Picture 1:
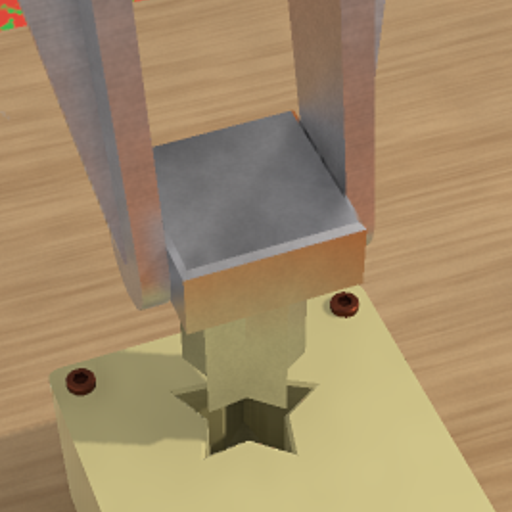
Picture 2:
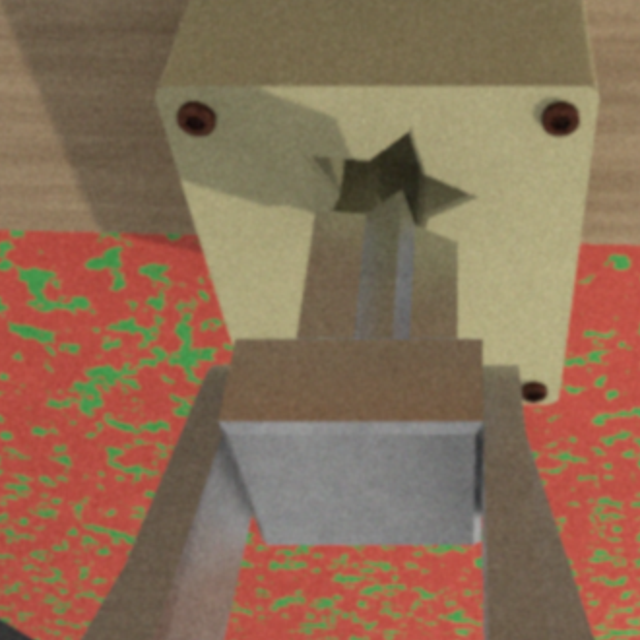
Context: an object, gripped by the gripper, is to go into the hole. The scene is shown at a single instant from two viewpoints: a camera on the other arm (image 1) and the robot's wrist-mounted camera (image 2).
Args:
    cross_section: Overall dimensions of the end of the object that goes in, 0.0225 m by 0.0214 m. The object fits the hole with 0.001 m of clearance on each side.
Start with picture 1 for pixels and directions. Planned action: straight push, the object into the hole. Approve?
Yes. It's lined up and straight, so guide it straight in.
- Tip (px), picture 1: (245, 370)
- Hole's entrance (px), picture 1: (245, 406)
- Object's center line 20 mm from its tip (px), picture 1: (243, 292)
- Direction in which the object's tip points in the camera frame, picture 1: [0.01, 0.57, 0.82]
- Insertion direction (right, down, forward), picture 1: [0.01, 0.57, 0.82]
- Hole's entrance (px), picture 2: (386, 197)
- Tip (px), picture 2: (382, 242)
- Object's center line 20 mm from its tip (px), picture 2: (374, 344)
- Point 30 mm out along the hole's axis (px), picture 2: (374, 342)
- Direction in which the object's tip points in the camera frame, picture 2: [0.00, -0.76, 0.65]
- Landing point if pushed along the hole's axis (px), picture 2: (386, 197)
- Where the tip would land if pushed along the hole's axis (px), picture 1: (245, 406)
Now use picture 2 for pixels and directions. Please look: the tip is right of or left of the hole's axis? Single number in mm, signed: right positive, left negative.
0.0
